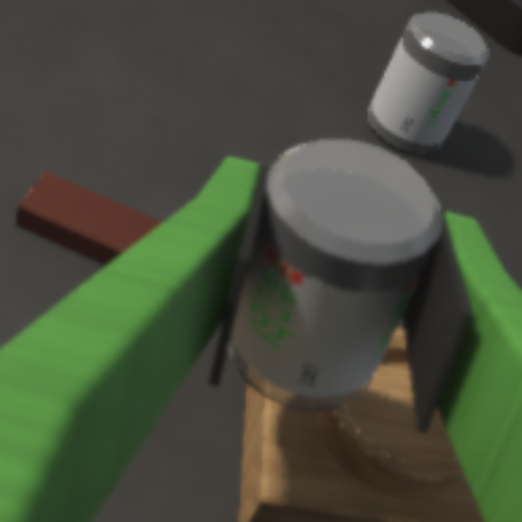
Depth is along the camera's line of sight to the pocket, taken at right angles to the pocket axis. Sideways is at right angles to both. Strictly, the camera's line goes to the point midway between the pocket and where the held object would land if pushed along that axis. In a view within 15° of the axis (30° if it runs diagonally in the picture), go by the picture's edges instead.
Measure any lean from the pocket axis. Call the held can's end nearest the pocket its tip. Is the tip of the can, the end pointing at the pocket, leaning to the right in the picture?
Yes
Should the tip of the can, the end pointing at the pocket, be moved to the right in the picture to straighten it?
No
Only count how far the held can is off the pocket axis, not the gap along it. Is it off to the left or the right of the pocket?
left
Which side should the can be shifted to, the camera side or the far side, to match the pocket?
The far side, 18 mm.
